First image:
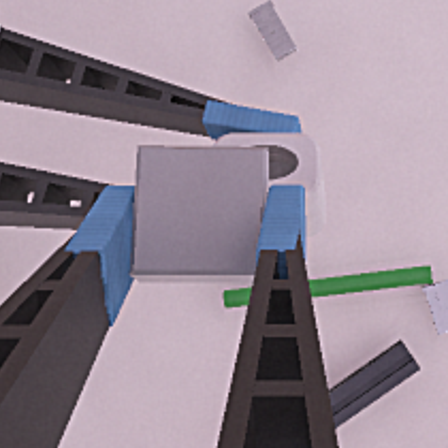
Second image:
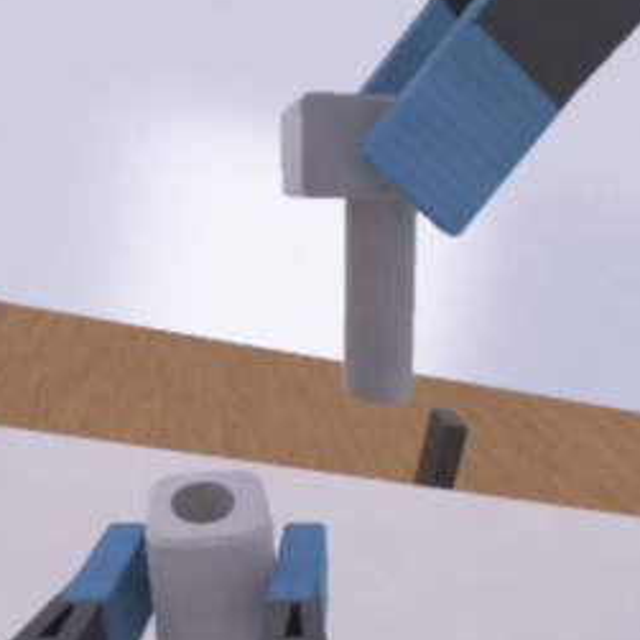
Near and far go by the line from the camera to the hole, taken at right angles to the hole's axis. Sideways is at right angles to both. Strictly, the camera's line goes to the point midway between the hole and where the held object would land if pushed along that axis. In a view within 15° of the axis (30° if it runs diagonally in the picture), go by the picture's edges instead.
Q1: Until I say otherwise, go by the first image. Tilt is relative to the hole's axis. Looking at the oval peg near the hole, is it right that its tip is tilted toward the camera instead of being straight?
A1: No
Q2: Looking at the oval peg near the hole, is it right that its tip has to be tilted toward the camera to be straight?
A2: Yes
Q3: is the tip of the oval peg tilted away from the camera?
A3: yes
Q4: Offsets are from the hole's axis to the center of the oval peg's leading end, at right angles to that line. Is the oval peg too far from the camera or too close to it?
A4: Too close to the camera, by 22.4 mm.
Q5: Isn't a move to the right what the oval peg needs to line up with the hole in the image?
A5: Yes
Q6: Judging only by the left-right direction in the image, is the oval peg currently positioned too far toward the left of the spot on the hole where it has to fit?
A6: Yes
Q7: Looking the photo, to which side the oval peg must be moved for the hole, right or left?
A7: Right
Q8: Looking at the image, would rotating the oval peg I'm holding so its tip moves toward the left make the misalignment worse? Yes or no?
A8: Yes
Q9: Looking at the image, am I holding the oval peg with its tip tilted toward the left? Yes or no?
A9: Yes
